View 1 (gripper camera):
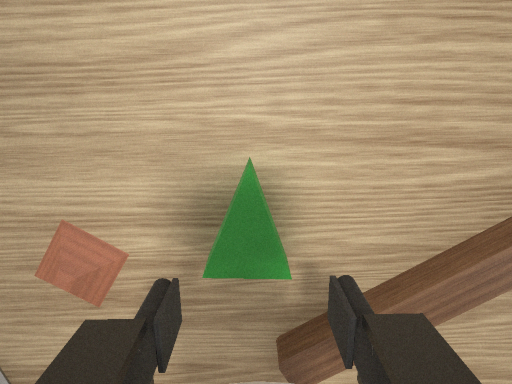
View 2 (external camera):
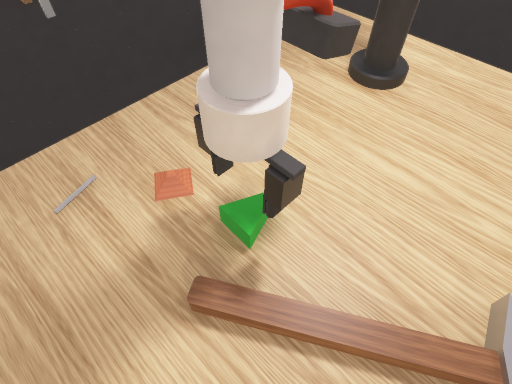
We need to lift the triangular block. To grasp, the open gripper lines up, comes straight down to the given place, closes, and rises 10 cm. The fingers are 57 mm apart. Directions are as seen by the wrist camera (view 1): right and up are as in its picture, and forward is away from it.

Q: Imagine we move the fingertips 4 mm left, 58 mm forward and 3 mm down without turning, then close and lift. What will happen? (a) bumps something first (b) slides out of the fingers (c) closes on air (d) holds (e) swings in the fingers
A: d

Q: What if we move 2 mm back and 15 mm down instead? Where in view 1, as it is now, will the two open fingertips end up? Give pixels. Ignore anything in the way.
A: (179, 340) and (329, 337)

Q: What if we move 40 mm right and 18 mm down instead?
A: (285, 347) and (432, 344)

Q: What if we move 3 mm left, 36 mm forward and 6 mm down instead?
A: (191, 287) and (305, 285)

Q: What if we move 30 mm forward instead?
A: (195, 277) and (313, 275)

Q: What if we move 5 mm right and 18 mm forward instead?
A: (201, 285) and (329, 283)

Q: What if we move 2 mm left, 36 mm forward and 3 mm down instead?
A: (193, 280) and (307, 278)
